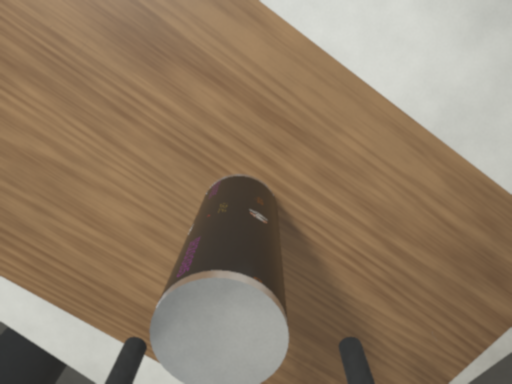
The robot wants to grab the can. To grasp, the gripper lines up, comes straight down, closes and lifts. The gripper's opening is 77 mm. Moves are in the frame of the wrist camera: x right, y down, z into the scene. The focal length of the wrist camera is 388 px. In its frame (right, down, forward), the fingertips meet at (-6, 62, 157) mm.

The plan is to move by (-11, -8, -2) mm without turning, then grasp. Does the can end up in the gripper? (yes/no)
yes

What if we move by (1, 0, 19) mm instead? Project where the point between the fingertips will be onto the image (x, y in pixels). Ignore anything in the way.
(246, 328)

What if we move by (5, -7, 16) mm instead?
(255, 314)

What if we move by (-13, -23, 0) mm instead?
(209, 288)
